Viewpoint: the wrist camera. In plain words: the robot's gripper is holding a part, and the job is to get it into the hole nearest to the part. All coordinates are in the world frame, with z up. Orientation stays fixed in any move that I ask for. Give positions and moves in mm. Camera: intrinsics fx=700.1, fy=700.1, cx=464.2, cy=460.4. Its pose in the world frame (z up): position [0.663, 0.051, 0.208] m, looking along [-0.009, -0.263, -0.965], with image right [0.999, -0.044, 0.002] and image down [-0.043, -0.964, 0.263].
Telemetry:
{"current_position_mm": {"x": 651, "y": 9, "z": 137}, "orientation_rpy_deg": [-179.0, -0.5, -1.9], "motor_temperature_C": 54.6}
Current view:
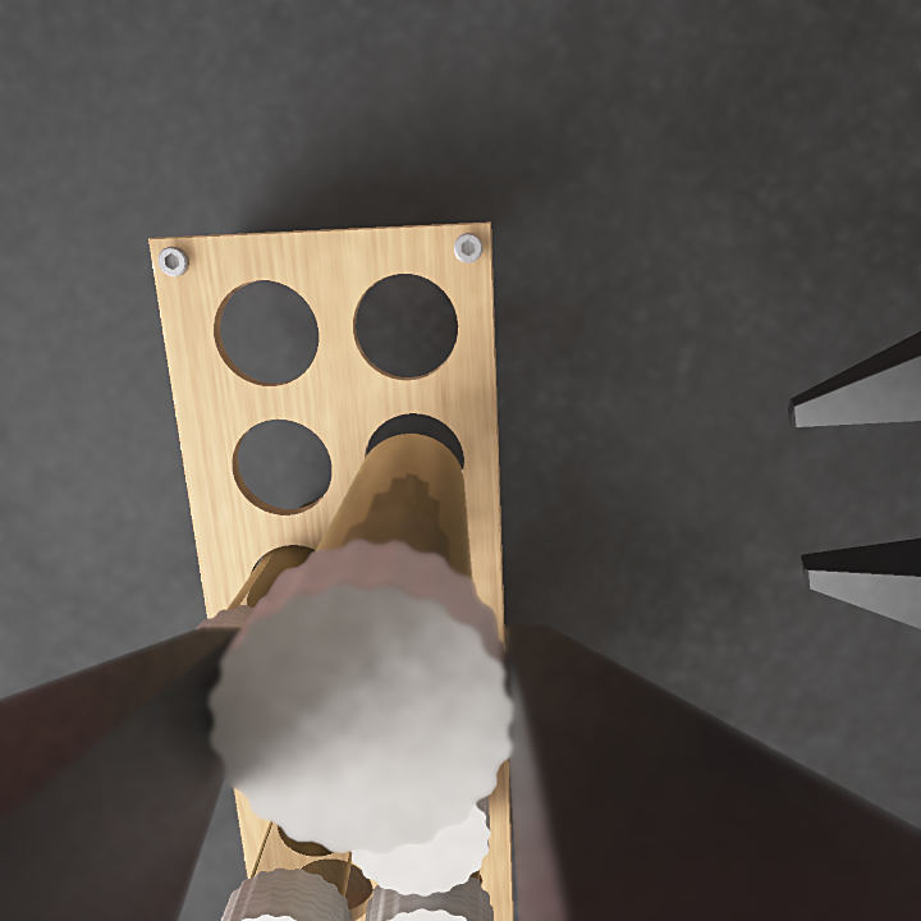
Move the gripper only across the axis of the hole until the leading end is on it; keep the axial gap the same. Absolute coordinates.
{"x": 650, "y": 9, "z": 137}
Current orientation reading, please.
[-179.0, -0.5, -1.9]
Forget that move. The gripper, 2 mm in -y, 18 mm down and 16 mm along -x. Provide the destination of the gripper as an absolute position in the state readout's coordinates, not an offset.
{"x": 635, "y": 7, "z": 119}
